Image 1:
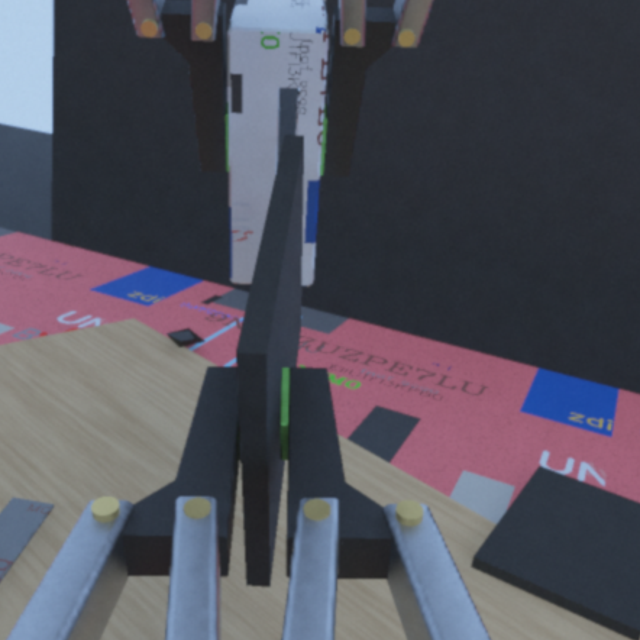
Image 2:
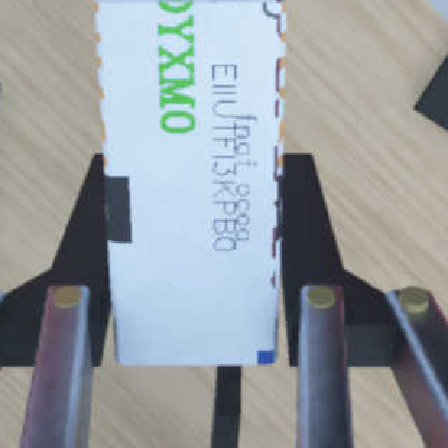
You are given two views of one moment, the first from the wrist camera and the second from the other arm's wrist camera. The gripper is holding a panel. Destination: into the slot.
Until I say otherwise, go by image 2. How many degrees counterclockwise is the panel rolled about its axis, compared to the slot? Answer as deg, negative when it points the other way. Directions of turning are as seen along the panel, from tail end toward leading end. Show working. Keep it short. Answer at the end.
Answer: Across its leading end, its midline runs from (221, 321) to (242, 323)
Matched to the slot, that would run from (221, 321) to (242, 322)
So it's rolled about 2° counterclockwise
Final answer: 2
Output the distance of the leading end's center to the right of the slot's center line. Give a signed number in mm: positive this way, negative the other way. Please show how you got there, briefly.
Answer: Leading end at (232, 322), slot at (219, 226)
Gap along the axis ≈ 27.4 mm
Pushed straight in, it lands at (232, 221)
Its miss has a component of 12.9 px right
Scale that way ≈ 4.37 px/mm
Offset = 12.9 / 4.37 = 3.0 mm
Final answer: 3.0
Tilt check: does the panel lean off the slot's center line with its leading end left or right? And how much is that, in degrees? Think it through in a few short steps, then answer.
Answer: Leading end at (232, 322)
30 mm back along its center line: (223, 422)
If it were straight, that would be at (231, 422)
The difference has a component of 8.2 px left
At about 3.94 px/mm, that's 8.2 / 3.94 = 2.1 mm
Its tail end leans asin(2.1 / 30) = 4° that way, so its leading end points right
Final answer: 4 degrees right
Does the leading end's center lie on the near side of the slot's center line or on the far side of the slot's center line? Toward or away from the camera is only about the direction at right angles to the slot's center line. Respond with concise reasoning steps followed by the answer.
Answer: Image 2: leading end at (232, 322), slot at (219, 226)
Image 1: leading end at (293, 240), slot at (285, 189)
Let g be the gap along the axis, d the offset away from image 2's camera, and s the offset to the right in image 2
s ≈ 3.0 mm
In image 2 it looks 22.7 mm out along the axis: 0.87 g - 0.49 d = 22.7
In image 1 it looks 14.4 mm out along the axis: 0.45 g + 0.9 d = 14.4
Solving: g = 27.4 mm, d = 2.3 mm
Final answer: far side
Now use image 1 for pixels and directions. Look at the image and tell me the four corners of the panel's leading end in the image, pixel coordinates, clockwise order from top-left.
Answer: (284, 134), (304, 135), (300, 331), (284, 330)
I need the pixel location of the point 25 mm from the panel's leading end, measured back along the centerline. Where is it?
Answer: (285, 288)
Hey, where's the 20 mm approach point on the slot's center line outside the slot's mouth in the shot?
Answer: (283, 220)
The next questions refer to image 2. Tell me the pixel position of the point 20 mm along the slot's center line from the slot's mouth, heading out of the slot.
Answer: (219, 302)
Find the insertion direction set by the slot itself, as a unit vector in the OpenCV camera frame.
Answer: [0.00, -0.95, -0.32]
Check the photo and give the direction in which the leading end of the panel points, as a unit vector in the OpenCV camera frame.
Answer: [0.07, -0.94, -0.32]
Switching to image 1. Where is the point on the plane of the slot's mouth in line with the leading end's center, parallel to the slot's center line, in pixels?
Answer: (294, 196)
